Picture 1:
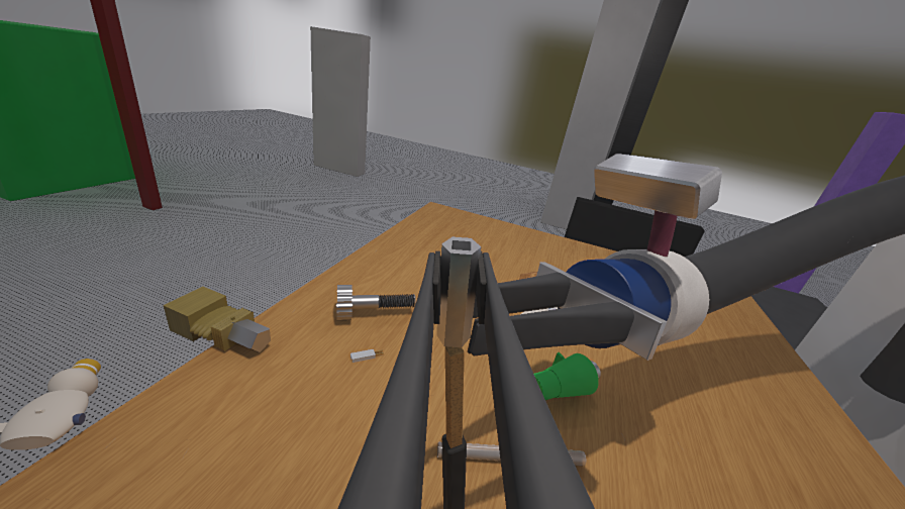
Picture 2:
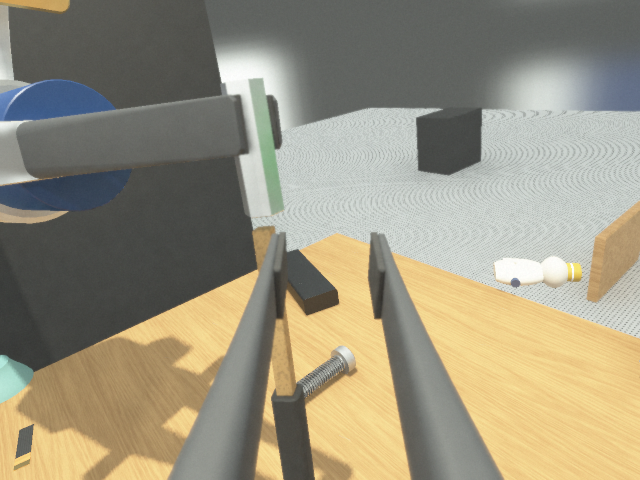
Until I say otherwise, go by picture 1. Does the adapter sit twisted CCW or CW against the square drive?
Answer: It sits twisted 24° CW.

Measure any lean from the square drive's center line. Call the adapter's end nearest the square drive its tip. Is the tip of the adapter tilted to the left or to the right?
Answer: The tip is tilted to the left.

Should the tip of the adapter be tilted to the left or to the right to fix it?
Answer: The tip should be tilted to the right.

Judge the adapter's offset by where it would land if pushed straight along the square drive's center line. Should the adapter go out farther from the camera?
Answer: No
